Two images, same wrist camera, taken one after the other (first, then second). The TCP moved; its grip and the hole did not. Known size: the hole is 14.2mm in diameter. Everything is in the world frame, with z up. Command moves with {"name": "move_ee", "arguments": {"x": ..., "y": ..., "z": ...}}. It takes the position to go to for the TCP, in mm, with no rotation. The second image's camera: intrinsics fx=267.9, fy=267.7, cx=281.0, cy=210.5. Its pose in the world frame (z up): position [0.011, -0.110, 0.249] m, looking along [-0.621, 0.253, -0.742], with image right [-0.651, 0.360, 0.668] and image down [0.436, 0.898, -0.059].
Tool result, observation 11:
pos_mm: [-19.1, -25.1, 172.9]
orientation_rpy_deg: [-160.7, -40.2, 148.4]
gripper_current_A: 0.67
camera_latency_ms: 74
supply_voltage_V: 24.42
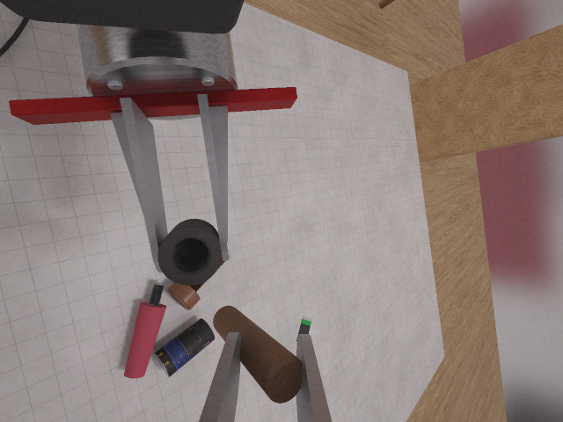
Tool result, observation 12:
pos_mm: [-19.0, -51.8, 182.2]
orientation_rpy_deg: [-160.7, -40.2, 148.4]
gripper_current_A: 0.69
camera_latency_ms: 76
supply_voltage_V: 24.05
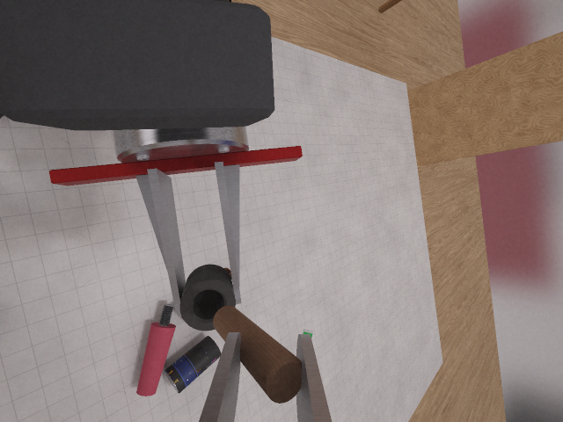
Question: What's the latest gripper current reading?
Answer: 0.69 A
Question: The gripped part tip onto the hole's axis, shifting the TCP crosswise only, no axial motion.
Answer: {"name": "move_ee", "arguments": {"x": -13.8, "y": -55.8, "z": 179.0}}
